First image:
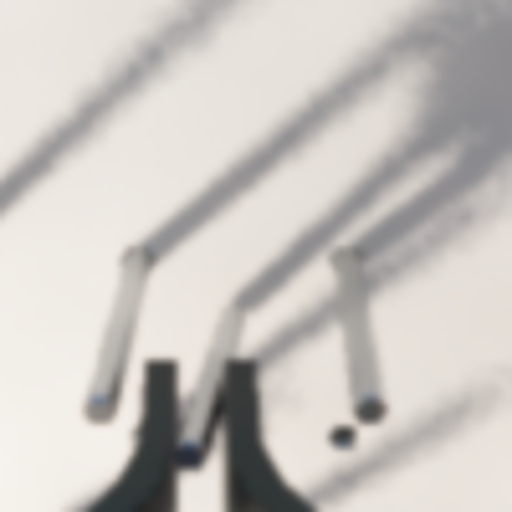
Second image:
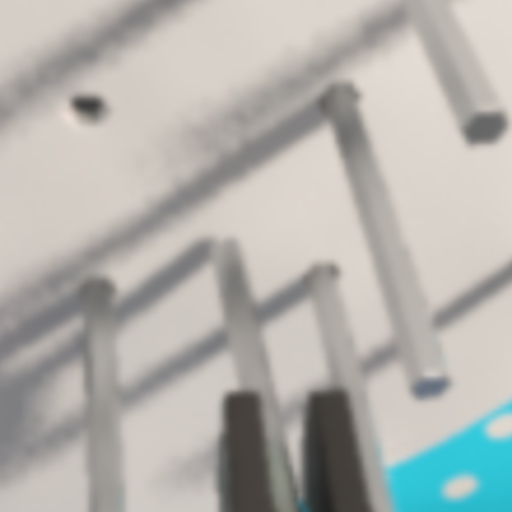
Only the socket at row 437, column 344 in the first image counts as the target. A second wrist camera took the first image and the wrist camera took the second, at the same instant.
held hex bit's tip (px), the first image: (232, 317)
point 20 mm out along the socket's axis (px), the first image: (351, 510)
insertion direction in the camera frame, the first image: [0.05, -0.23, 0.97]
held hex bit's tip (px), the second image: (225, 246)
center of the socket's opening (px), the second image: (86, 112)
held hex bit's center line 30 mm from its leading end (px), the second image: (270, 452)
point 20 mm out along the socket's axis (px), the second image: (90, 228)
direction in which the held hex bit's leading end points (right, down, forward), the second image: [-0.11, -0.67, 0.73]
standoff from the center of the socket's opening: 1.5 mm
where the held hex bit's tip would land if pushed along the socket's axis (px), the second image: (224, 237)
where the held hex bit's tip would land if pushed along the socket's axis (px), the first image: (232, 313)
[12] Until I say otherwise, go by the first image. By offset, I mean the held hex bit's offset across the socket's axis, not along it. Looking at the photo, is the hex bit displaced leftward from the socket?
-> Yes
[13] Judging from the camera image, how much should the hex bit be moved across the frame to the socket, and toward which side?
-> 15.7 mm toward the right
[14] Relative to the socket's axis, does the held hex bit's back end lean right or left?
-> left
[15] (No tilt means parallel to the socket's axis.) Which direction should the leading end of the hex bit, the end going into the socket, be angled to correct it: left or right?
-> left
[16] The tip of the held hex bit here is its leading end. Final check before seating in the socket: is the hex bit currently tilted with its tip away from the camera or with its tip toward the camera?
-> It is tilted with its tip 7° away from the camera.
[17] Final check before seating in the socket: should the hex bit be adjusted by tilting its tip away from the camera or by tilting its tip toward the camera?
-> It should be adjusted by tilting its tip 7° toward the camera.
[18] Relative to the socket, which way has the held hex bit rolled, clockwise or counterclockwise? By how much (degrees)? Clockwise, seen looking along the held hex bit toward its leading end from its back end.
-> Unclear from this view: somewhere between 25° clockwise and 12° counterclockwise. I'd look again from closer, or from another side.
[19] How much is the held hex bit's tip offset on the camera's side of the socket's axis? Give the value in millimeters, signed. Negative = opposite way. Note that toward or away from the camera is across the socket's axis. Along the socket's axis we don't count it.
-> 21.0
